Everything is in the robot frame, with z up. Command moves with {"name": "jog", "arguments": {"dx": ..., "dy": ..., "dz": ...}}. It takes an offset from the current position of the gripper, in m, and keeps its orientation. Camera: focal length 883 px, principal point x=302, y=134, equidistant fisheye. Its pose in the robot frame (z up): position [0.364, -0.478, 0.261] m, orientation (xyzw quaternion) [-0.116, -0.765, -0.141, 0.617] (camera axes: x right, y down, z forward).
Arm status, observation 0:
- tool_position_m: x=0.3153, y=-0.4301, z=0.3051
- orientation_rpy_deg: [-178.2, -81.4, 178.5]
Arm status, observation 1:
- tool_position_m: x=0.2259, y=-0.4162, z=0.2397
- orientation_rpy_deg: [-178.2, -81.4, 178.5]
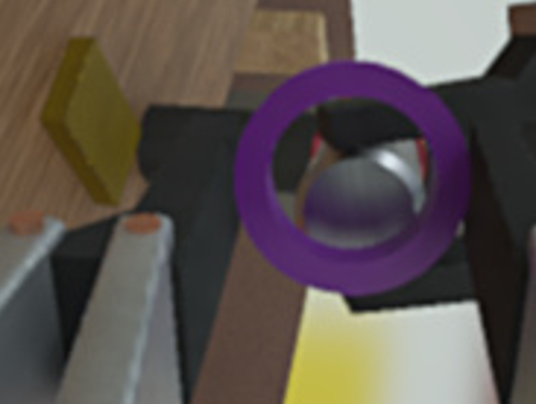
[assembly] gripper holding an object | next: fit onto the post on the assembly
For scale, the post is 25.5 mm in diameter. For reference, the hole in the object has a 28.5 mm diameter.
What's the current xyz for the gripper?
x=0.2259, y=-0.4162, z=0.2397
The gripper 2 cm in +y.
{"name": "jog", "arguments": {"dx": 0.0000, "dy": 0.0200, "dz": 0.0000}}
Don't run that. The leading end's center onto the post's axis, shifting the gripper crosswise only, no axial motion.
{"name": "jog", "arguments": {"dx": 0.0020, "dy": 0.0100, "dz": 0.0016}}
